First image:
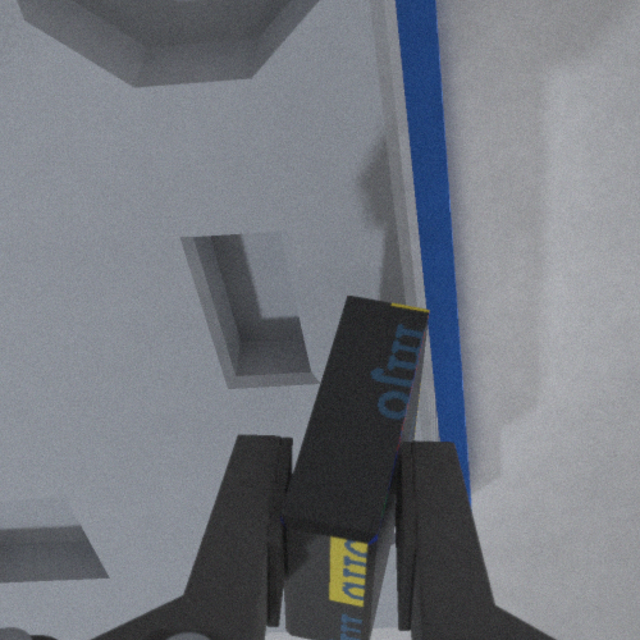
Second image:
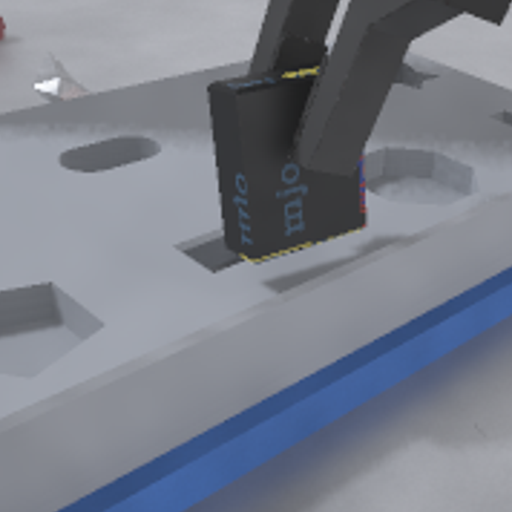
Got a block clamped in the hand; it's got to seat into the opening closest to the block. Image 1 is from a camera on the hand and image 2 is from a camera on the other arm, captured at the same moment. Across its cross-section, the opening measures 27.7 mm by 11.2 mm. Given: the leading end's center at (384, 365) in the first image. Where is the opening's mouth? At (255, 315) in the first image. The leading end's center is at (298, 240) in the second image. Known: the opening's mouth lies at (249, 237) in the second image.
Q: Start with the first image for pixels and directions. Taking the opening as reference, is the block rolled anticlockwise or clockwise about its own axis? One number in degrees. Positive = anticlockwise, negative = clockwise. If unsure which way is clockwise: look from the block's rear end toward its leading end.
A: -8.5
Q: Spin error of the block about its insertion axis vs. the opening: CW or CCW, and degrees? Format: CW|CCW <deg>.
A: CW 8.5
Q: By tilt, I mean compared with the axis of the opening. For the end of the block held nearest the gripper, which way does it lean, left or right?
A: left
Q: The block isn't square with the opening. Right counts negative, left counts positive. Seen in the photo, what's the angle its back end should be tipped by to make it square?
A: -10.6°
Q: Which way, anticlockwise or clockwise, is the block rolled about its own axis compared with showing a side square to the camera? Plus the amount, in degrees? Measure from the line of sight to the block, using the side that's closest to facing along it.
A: 6.4° anticlockwise
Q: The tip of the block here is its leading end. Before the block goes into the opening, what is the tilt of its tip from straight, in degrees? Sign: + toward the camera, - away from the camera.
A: +2.3°
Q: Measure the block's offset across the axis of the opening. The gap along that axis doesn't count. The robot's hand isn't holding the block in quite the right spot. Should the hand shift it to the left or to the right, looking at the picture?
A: It should shift it to the left.
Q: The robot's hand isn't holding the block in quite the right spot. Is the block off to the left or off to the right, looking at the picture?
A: It's off to the right.
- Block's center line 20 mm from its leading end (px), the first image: (351, 493)
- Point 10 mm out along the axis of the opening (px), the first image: (248, 371)
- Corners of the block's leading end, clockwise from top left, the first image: (355, 296), (423, 308), (410, 427), (351, 416)
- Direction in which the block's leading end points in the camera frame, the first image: [0.19, -0.72, 0.67]
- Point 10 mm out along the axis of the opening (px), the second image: (251, 195)
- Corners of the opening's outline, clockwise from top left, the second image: (180, 246), (280, 209), (314, 228), (214, 268)
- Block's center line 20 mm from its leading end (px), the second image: (290, 142)
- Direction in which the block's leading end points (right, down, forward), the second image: [0.04, 0.93, 0.37]
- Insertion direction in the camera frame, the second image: [-0.10, 0.87, 0.49]
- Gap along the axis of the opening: 8.0 mm
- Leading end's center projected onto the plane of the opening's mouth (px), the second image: (295, 275)
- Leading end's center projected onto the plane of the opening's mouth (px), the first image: (385, 321)
